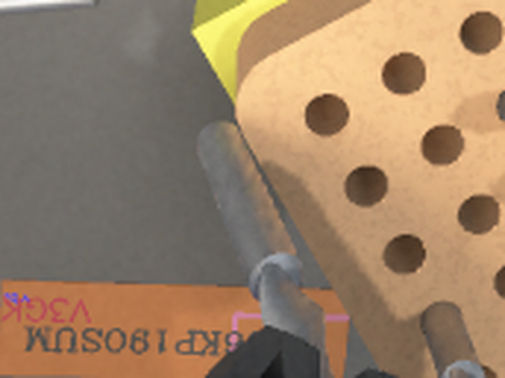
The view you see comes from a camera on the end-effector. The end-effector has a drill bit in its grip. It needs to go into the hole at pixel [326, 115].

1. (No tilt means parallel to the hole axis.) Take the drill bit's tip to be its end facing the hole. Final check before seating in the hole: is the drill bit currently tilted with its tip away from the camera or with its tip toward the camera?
It is tilted with its tip 6° toward the camera.
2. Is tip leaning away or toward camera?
toward
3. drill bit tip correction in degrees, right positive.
12
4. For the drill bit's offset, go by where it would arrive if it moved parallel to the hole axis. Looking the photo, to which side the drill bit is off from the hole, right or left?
Left
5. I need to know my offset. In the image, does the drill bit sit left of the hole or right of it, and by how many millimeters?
Left of it, 18 mm
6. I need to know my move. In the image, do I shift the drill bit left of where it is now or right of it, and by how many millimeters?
Right of it, 18 mm
